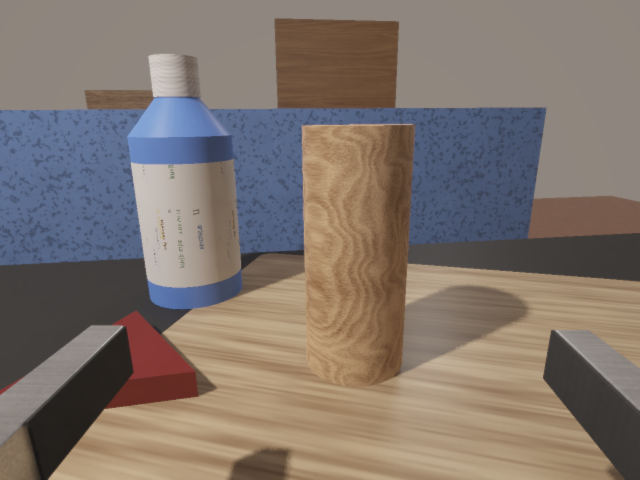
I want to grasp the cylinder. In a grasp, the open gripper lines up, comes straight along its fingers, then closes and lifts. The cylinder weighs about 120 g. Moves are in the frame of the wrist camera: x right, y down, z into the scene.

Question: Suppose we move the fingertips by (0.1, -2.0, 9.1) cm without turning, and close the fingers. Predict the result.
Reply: It's held firmly, and lifts cleanly.

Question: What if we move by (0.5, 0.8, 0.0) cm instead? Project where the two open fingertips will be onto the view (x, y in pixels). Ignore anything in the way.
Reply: (149, 380) and (566, 386)

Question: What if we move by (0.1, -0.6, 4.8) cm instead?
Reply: (191, 300) and (476, 302)
